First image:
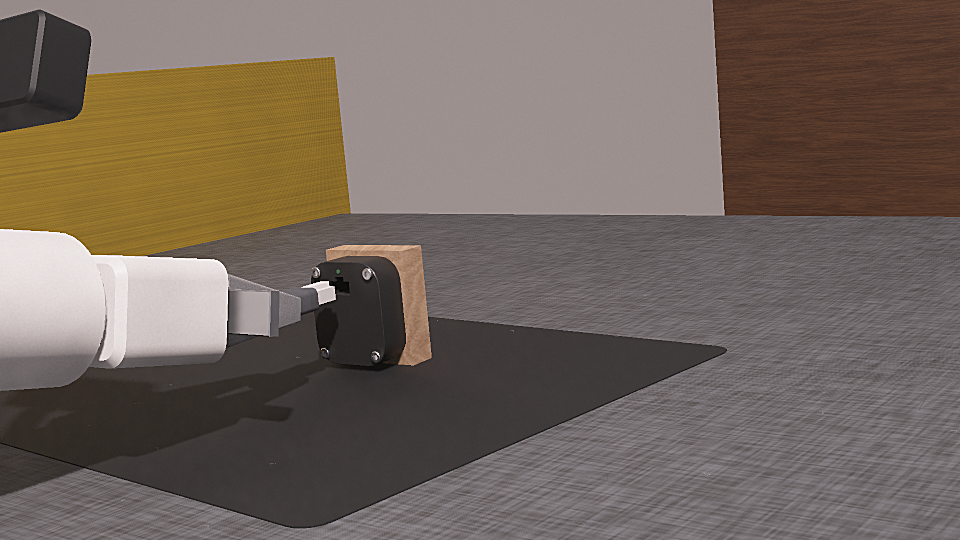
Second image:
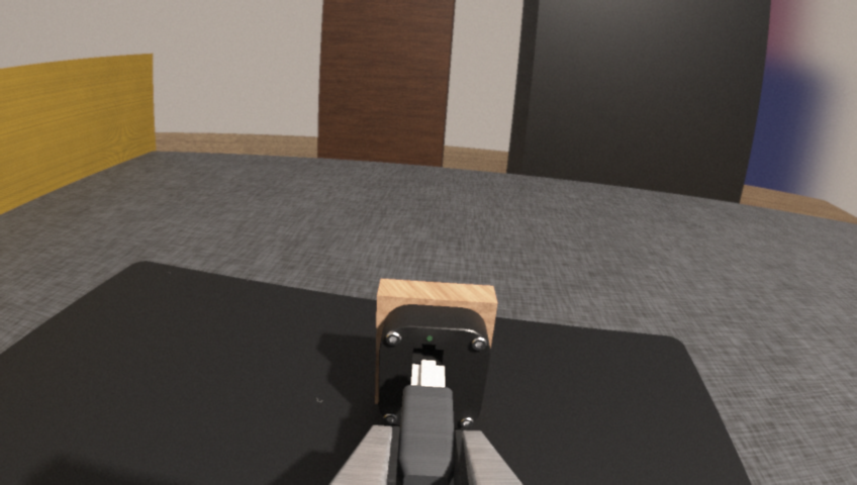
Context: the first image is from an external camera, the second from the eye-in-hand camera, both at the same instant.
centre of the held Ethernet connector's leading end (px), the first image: (326, 292)
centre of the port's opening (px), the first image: (340, 288)
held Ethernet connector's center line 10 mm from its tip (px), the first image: (313, 296)
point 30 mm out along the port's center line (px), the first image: (300, 300)
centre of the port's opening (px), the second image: (427, 356)
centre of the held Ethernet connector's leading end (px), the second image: (427, 372)
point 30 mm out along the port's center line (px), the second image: (427, 405)
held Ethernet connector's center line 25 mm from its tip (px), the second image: (426, 416)
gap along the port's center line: 10.5 mm
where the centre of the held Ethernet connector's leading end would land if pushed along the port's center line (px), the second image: (428, 355)
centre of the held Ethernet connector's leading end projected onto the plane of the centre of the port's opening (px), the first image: (340, 288)

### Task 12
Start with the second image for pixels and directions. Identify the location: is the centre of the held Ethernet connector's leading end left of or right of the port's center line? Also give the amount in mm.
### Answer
0.1 mm right
